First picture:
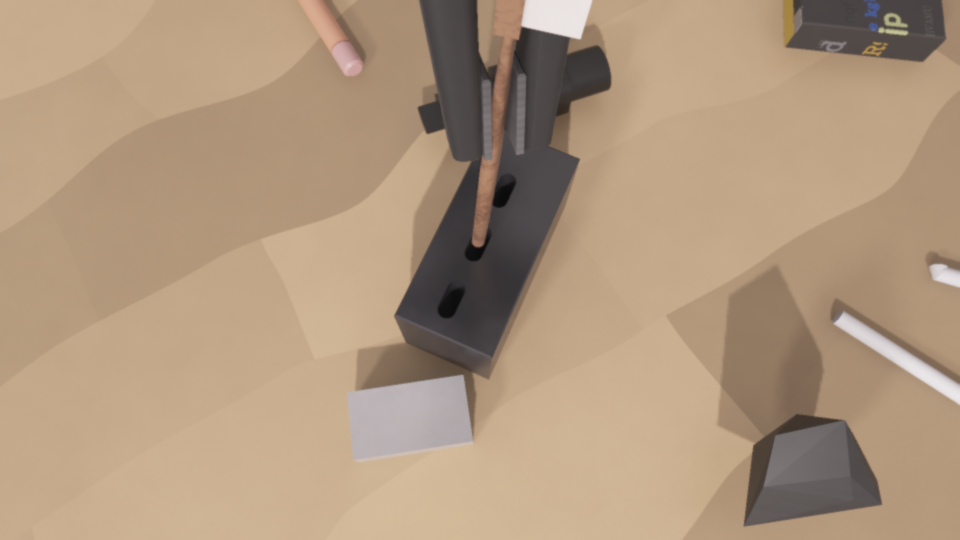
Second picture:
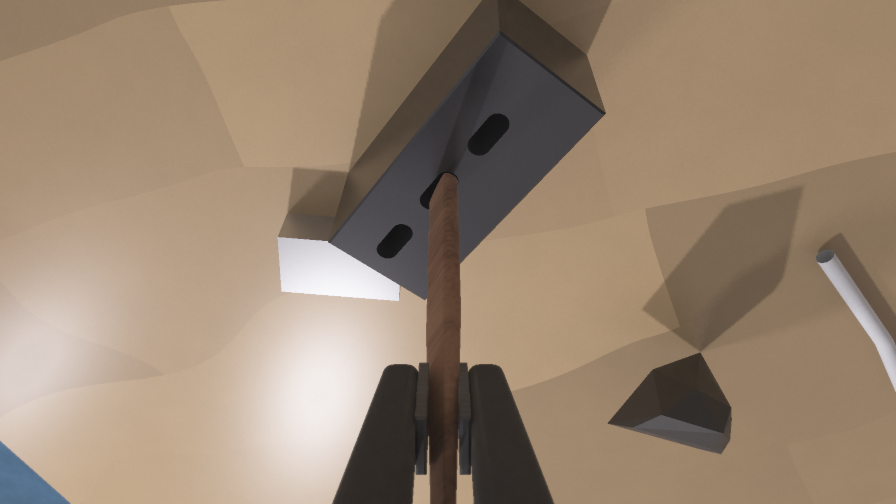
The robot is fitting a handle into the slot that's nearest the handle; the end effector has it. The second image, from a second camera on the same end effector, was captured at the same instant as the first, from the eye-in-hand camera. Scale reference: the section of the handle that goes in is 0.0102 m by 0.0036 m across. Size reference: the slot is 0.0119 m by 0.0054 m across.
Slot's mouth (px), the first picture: (478, 243)
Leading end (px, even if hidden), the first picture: (479, 235)
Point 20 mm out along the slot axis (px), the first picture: (478, 216)
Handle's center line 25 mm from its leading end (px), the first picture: (484, 201)
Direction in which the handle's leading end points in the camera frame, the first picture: [-0.05, 0.31, 0.95]
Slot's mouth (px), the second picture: (438, 191)
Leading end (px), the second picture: (443, 183)
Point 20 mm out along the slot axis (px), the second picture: (434, 238)
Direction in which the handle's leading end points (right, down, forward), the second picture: [0.00, -0.60, 0.80]
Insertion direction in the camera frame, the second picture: [0.04, -0.58, 0.81]
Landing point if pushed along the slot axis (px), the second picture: (443, 182)
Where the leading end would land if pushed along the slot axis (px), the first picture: (479, 235)
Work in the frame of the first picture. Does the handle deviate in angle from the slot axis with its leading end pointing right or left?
Left
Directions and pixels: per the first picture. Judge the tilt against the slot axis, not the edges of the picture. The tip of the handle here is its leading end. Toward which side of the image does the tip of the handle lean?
Left
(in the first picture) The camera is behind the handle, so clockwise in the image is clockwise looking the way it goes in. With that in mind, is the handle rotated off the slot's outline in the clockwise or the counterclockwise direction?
It's rotated off in the counterclockwise direction.
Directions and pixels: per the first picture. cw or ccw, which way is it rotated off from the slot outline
ccw
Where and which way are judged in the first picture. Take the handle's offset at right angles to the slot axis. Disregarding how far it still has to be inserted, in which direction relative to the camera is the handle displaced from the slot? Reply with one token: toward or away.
away
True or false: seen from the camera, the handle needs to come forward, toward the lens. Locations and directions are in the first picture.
True
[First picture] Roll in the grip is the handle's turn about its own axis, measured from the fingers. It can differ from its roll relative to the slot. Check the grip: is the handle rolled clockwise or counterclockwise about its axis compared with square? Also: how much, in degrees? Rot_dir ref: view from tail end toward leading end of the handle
25.5 deg clockwise
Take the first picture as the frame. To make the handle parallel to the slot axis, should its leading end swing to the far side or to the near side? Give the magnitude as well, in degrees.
0.6 deg to the near side
